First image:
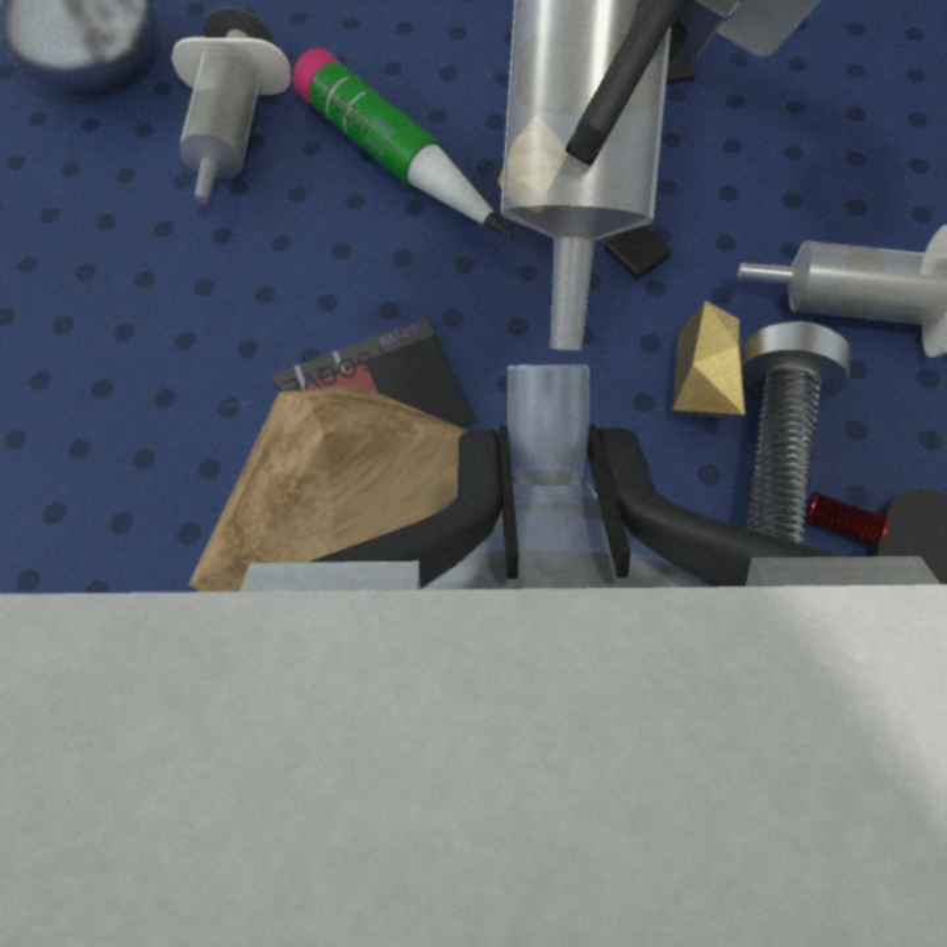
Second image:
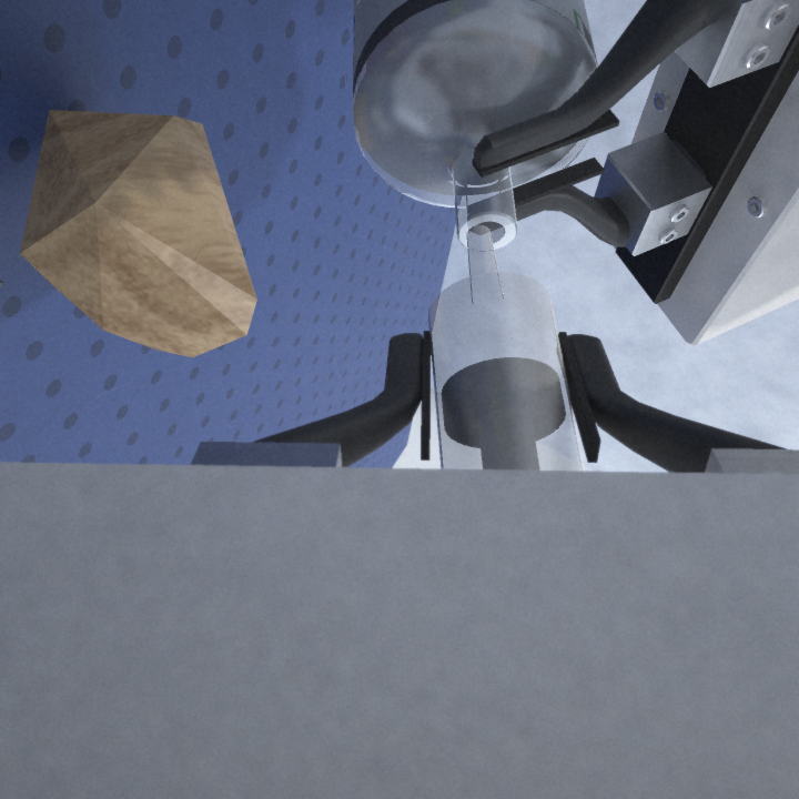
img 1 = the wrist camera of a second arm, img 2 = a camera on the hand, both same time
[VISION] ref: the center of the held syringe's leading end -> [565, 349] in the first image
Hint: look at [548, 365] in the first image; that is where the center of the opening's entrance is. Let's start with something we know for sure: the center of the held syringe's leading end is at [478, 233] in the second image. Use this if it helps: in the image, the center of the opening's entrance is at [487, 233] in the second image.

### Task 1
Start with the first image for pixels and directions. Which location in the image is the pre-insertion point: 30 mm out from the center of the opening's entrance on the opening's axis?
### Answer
[548, 151]
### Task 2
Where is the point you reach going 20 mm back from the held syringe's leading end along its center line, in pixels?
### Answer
[576, 209]
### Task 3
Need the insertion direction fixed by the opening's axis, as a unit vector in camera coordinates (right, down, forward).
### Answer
[0.01, 0.99, 0.14]
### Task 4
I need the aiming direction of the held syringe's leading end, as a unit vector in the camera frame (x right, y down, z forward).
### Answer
[-0.06, 0.99, 0.16]
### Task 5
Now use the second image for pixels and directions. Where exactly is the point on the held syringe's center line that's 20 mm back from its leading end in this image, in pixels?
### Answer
[490, 317]
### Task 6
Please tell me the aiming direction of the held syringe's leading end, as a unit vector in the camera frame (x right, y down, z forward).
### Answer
[-0.05, -0.86, 0.51]
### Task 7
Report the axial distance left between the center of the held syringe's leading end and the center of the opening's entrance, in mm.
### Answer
2.3
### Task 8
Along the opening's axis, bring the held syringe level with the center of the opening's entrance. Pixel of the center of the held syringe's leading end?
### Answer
[477, 224]
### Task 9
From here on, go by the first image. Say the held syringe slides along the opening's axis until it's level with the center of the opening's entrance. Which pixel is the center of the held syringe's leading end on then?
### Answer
[565, 365]
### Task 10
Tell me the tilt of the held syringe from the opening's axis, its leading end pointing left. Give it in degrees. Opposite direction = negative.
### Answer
4.2
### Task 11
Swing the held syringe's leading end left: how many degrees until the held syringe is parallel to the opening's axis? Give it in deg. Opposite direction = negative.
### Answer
-4.2
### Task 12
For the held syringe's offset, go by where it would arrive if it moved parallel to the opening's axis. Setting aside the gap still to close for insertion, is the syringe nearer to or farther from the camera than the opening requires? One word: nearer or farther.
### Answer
farther
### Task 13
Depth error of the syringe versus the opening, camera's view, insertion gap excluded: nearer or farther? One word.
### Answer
farther
